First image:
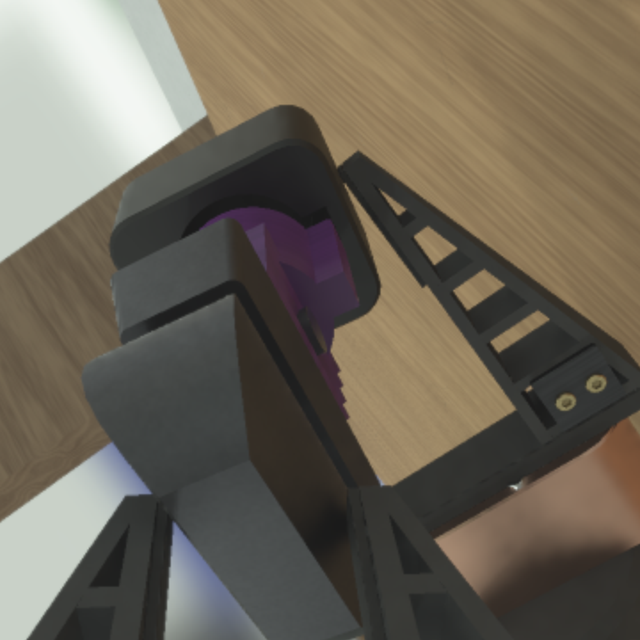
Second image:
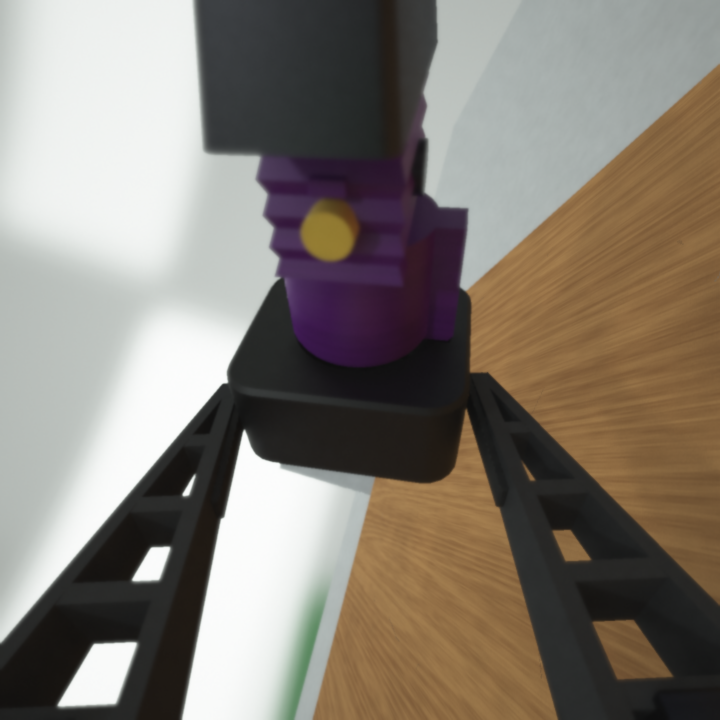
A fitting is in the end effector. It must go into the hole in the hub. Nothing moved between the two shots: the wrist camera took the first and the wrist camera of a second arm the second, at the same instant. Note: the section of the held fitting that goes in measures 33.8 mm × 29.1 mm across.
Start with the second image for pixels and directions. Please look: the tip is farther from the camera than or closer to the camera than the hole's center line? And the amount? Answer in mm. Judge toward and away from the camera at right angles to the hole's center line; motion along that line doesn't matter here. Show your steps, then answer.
The second image: tip at [361, 321], hole at [362, 323]
The first image: tip at [252, 272], hole at [248, 263]
Let g be the gap along the axis, d the offset away from the second image's camera, and s the offset to the right in the second image
s ≈ 0.0 mm
In the second image it looks 0.4 mm out along the axis: 0.77 g + 0.64 d = 0.4
In the first image it looks 1.9 mm out along the axis: 0.42 g - 0.72 d - 0.55 s = 1.9
Solving: g = 1.8 mm, d = -1.6 mm
Answer: 1.6 mm closer
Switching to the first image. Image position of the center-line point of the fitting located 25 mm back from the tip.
[255, 333]
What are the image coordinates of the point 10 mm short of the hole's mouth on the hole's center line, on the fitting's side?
[248, 285]
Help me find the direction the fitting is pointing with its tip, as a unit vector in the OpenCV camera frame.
[-0.05, -0.62, 0.78]
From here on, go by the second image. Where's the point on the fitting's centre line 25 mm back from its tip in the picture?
[356, 211]
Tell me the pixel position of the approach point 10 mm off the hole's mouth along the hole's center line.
[360, 285]
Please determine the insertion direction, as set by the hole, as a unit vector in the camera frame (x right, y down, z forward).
[0.04, 0.72, 0.69]
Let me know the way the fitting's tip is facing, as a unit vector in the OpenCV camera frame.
[0.04, 0.72, 0.69]
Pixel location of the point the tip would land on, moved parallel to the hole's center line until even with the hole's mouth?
[362, 327]
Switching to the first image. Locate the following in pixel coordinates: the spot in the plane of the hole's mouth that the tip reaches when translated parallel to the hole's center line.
[252, 269]
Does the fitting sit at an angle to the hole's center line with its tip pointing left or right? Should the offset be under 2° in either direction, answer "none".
none
